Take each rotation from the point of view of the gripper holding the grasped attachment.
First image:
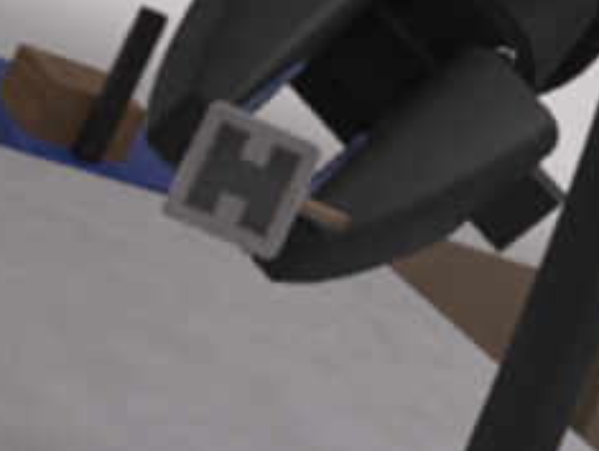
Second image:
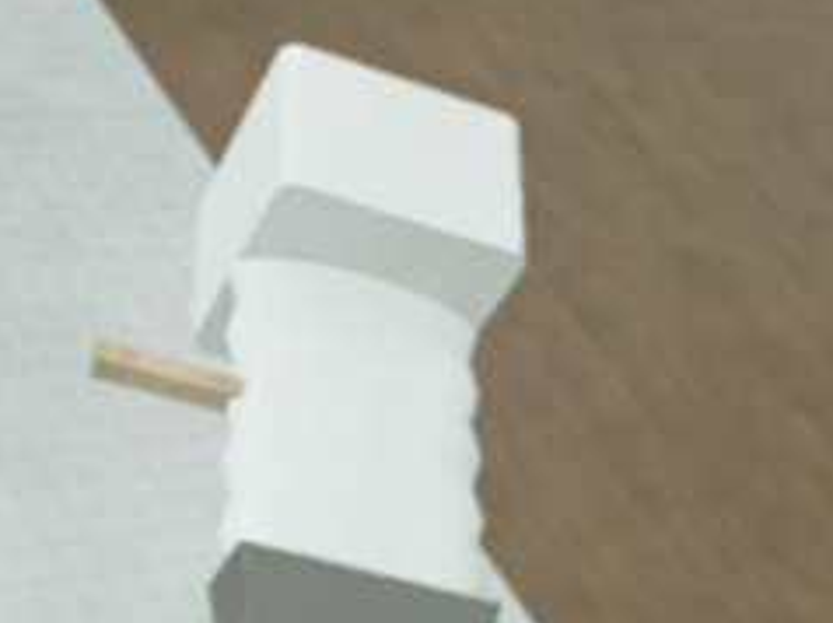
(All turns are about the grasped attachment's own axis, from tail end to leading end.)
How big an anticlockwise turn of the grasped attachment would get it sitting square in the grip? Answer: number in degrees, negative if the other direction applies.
24

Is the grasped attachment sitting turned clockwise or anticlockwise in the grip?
clockwise
